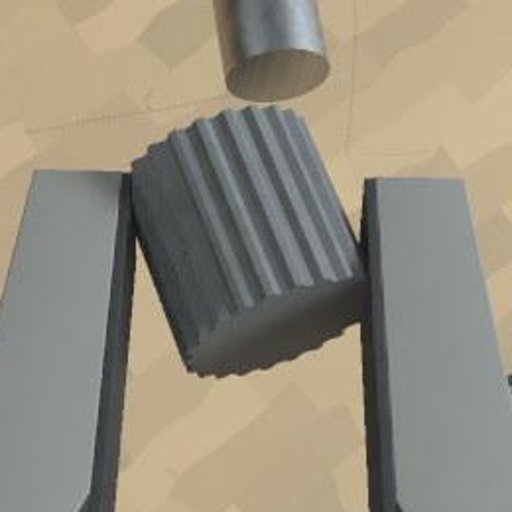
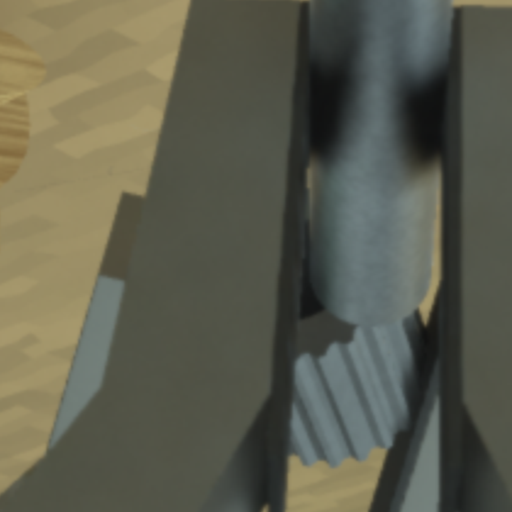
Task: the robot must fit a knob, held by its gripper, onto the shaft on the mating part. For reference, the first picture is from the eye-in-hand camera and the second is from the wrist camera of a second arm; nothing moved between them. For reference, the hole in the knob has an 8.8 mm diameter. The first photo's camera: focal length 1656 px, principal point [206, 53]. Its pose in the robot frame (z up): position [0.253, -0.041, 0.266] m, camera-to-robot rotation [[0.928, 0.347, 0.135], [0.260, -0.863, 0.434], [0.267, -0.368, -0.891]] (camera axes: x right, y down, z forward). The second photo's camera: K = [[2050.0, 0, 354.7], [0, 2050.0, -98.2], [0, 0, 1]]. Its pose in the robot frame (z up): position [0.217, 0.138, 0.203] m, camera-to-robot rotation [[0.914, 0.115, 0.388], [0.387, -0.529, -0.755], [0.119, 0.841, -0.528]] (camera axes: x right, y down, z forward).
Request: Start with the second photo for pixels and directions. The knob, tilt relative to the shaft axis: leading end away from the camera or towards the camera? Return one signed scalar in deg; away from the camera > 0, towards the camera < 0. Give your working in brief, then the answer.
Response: Leading end at [293, 269]
10 mm back along its center line: [322, 341]
If it were straight, that would be at [295, 339]
The difference has a component of 3.6 px towards the camera
At about 11.57 px/mm, that's 3.6 / 11.57 = 0.3 mm
Its tail end leans asin(0.3 / 10) = 2° that way, so its leading end points away from the camera
=> 2
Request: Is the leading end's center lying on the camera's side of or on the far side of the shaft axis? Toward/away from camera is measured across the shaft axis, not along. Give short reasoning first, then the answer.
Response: The second photo: leading end at [293, 269], shaft at [370, 272]
The first photo: leading end at [213, 160], shaft at [277, 76]
Let g be the gap along the axis, d the offset away from the second photo's camera, and s the offset to the right in the second photo
s ≈ -5.5 mm
In the second photo it looks 0.0 mm out along the axis: 0.52 g - 0.85 d - 0.03 s = 0.0
In the first photo it looks 5.7 mm out along the axis: 0.88 g + 0.47 d + 0.12 s = 5.7
Solving: g = 5.4 mm, d = 3.5 mm
=> Far side
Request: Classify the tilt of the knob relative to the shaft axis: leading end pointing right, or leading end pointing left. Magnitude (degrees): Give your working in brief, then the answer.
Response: Leading end at [293, 269]
10 mm back along its center line: [322, 341]
If it were straight, that would be at [295, 339]
The difference has a component of 27.3 px right
At about 13.04 px/mm, that's 27.3 / 13.04 = 2.1 mm
Its tail end leans asin(2.1 / 10) = 12° that way, so its leading end points left
=> 12° left
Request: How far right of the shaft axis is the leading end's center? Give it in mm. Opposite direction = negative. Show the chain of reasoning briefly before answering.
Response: Leading end at [293, 269], shaft at [370, 272]
Gap along the axis ≈ 5.3 mm
Pushed straight on, it lands at [293, 229]
Its miss has a component of 78.0 px left
Scale that way ≈ 14.16 px/mm
Offset = 78.0 / 14.16 = 5.5 mm
=> -5.5
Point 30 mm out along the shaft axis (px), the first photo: [343, 441]
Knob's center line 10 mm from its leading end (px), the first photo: [258, 269]
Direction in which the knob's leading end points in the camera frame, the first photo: [-0.34, -0.81, 0.48]
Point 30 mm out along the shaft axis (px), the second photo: [363, 470]
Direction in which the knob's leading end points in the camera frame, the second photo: [-0.20, -0.68, -0.71]
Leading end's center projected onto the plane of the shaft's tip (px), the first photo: [204, 101]
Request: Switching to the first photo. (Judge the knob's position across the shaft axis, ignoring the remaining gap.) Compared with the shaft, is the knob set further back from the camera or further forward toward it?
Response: Further back
